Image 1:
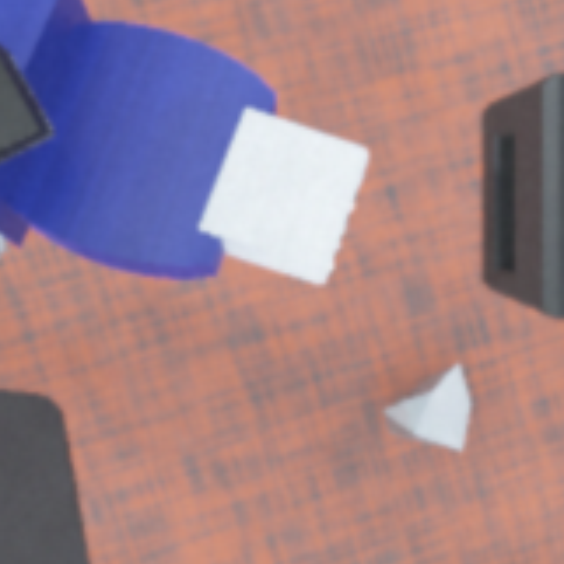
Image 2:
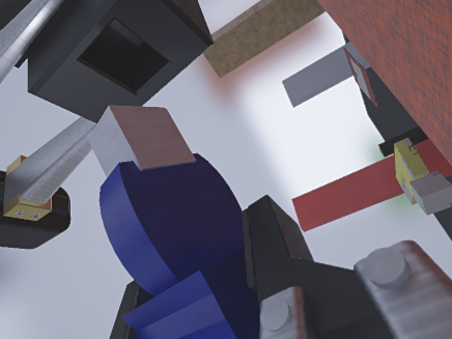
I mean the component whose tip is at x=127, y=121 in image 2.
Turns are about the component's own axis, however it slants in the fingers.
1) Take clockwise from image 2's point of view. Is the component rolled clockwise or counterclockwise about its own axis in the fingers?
counterclockwise
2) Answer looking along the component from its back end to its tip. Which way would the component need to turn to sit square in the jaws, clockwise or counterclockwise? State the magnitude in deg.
clockwise, 13 degrees
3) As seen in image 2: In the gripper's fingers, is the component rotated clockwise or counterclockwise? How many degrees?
counterclockwise, 13 degrees
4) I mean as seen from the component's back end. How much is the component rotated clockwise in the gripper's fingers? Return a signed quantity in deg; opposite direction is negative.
-13
